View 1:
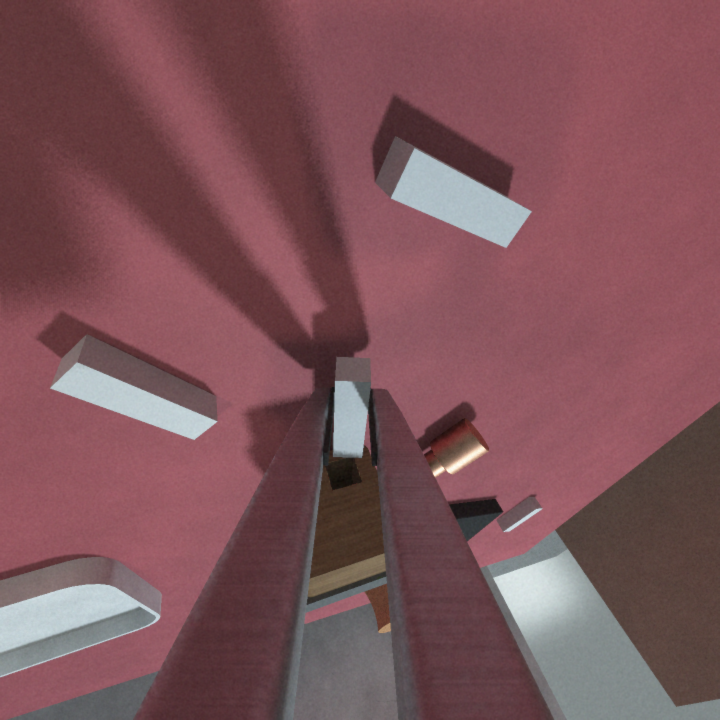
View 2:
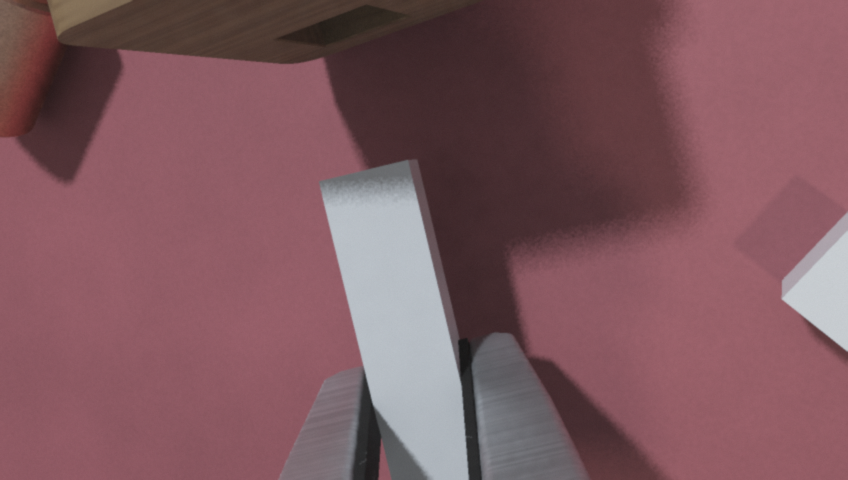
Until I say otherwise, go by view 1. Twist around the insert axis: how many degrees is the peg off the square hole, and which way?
18°, clockwise

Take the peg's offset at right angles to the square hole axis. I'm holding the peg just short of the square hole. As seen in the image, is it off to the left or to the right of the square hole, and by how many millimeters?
To the right, 1.9 mm

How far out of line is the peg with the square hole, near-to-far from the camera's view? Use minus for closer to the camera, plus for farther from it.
+2.5 mm

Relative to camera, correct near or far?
Near

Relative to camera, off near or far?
Far

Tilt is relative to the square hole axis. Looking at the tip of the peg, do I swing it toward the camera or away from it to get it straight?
Away
